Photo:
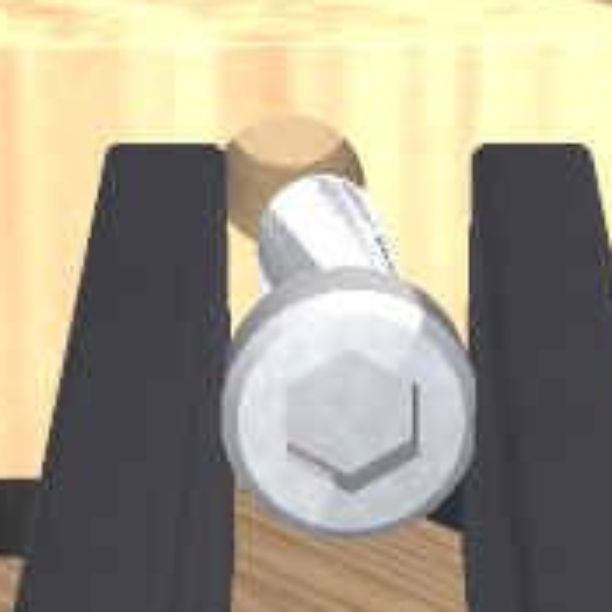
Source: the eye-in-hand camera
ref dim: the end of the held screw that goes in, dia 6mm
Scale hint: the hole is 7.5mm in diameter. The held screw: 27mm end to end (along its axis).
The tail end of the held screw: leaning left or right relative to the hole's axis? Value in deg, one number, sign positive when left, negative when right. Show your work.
Tip at (320, 235)
20 mm back along its center line: (341, 363)
If it were straight, that would be at (328, 398)
The difference has a component of 14.6 px right
At about 26.1 px/mm, that's 14.6 / 26.1 = 0.6 mm
Its tail end leans asin(0.6 / 20) = 2° that way, so its tip points left
So: -2
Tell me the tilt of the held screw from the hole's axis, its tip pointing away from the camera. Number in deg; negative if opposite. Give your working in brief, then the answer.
If it were straight, the held screw would be seen about 18° from end-on
It's seen about 14° from end-on
Its tail end leans 18 - 14 = 4° closer to the camera, so its tip points farther from the camera
So: 4
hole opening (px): (289, 187)
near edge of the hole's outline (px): (287, 114)
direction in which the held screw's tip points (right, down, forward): [-0.05, -0.19, 0.98]
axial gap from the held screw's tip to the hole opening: 7.8 mm
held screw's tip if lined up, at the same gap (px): (289, 237)
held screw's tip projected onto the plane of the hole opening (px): (318, 185)
